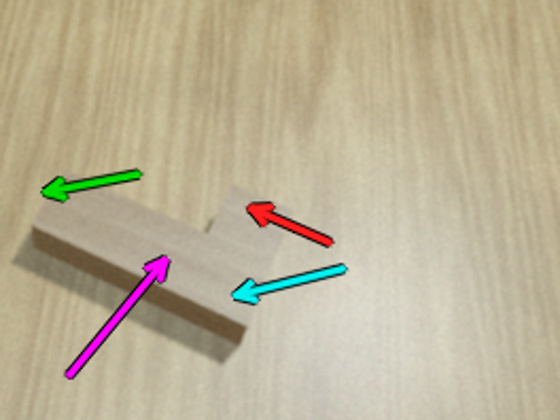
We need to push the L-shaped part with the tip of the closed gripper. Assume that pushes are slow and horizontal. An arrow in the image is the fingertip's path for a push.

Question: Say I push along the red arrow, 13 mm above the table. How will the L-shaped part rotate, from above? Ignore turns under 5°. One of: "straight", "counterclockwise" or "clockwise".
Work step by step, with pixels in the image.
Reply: The push goes from [329, 242] to [251, 208].
In the image, it goes mostly left.
The center of mass is at [171, 250].
The push's line passes above the center of mass.
Pushing left, above the center of mass, turns it counterclockwise.
Answer: counterclockwise
